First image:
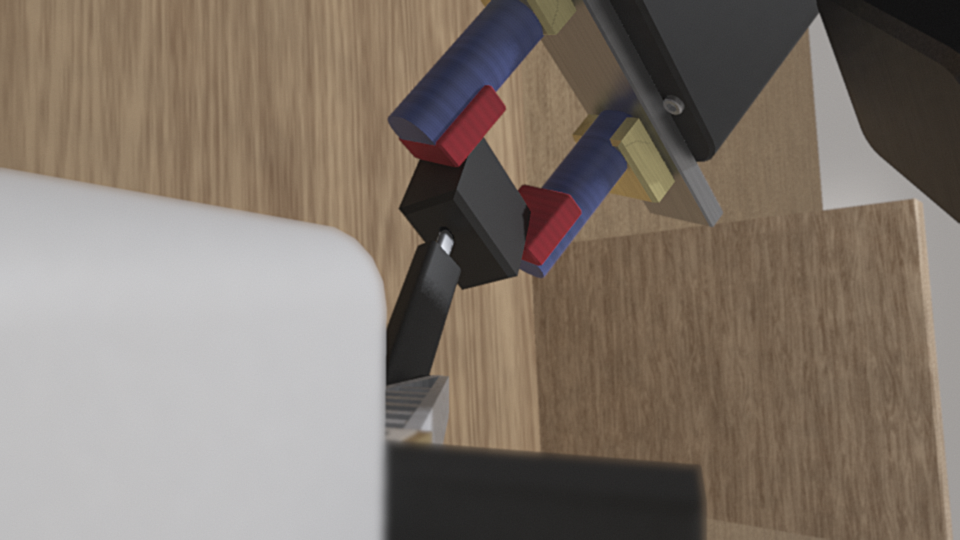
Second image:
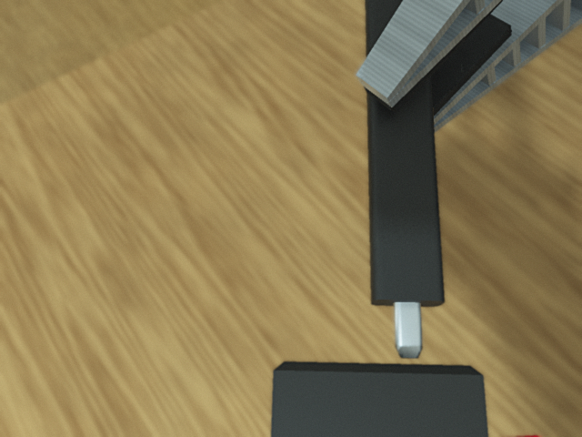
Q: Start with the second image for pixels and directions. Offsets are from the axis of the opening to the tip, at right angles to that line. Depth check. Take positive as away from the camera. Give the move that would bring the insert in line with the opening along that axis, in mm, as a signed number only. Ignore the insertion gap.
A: +0.9
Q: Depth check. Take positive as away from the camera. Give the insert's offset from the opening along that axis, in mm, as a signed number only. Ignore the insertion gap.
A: -0.9
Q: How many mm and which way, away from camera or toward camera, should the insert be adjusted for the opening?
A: 0.9 mm away from the camera.
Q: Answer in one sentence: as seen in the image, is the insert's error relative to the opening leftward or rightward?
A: Its error is rightward.
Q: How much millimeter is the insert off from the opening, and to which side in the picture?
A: 0.7 mm to the right
